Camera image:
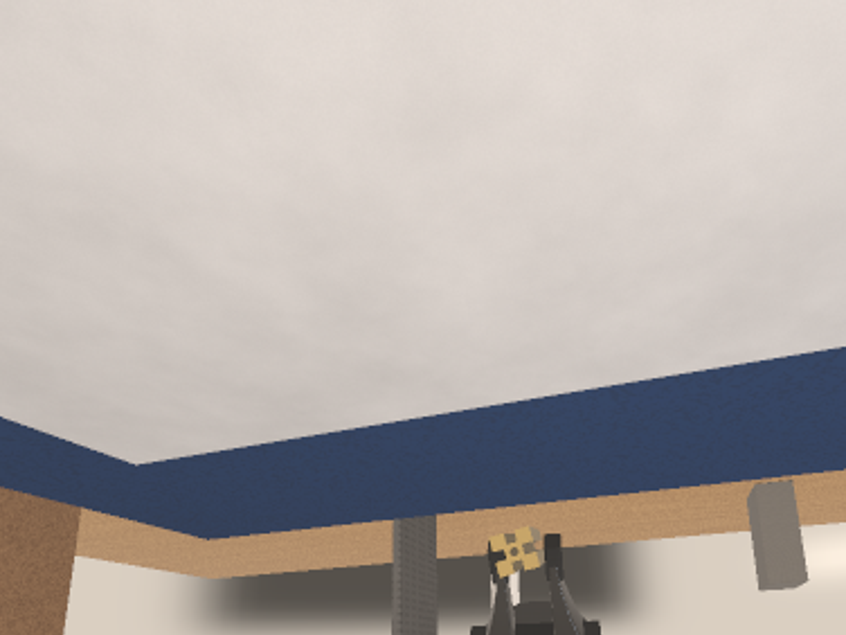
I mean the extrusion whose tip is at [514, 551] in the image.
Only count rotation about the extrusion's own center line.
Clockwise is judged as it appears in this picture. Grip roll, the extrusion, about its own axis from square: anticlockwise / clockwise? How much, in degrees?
12° anticlockwise
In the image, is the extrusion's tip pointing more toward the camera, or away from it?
Toward
